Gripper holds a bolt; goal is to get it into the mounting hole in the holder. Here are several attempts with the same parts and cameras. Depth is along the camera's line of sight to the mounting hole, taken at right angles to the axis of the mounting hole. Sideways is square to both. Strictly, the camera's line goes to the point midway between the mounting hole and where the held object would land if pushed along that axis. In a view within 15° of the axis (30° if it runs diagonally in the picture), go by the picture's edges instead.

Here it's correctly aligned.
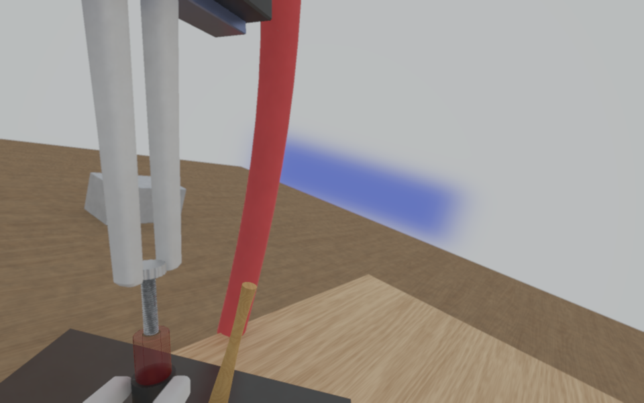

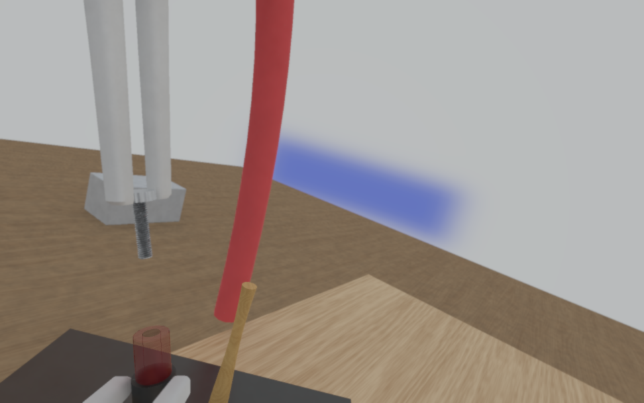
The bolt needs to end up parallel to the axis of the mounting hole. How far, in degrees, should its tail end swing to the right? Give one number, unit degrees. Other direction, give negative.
2.8
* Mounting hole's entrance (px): (151, 332)
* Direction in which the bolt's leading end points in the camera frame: [0.03, 0.99, 0.17]
